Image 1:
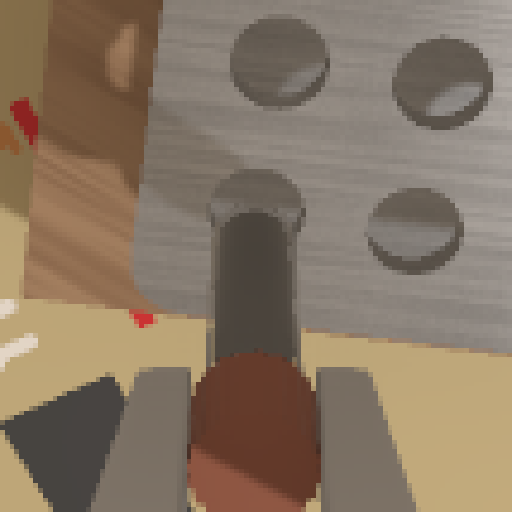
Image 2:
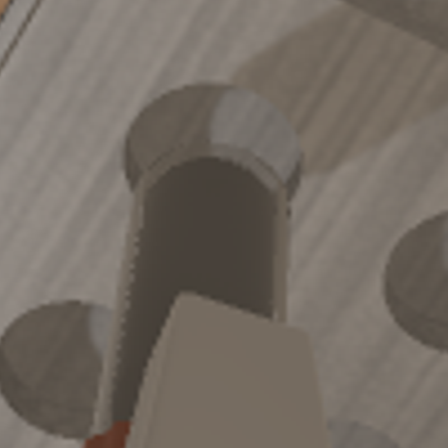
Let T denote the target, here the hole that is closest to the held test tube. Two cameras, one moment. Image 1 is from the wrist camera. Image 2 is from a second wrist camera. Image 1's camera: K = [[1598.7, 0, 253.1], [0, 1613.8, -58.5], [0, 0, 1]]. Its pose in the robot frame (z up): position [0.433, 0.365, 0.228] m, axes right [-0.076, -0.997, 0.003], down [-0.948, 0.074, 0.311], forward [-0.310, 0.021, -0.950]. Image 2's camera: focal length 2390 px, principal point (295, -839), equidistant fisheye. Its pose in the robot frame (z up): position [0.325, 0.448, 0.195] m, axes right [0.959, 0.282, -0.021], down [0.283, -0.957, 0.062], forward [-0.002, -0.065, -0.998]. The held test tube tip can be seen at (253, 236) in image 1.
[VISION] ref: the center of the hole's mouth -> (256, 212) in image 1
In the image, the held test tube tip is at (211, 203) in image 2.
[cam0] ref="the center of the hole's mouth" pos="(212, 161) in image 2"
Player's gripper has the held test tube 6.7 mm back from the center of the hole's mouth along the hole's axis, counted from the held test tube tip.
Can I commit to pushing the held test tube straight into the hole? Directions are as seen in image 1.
Yes. It's lined up and straight, so guide it straight in.
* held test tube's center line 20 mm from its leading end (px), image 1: (253, 324)
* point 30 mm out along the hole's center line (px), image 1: (258, 342)
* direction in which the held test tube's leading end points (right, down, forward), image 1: [0.00, -0.31, 0.95]
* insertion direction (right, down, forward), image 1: [0.00, -0.31, 0.95]
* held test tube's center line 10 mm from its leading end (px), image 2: (203, 277)
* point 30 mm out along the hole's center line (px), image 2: (185, 394)
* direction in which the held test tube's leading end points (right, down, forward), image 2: [0.02, -0.06, 1.00]
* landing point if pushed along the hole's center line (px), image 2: (217, 158)
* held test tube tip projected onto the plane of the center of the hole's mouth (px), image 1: (253, 211)
